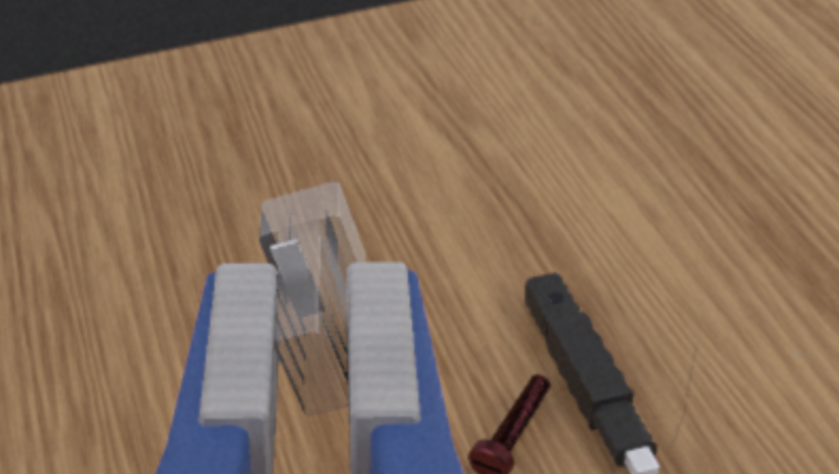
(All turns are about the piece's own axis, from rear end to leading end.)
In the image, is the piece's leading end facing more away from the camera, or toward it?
Away
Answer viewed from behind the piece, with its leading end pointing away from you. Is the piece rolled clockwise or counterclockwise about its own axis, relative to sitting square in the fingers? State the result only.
Counterclockwise
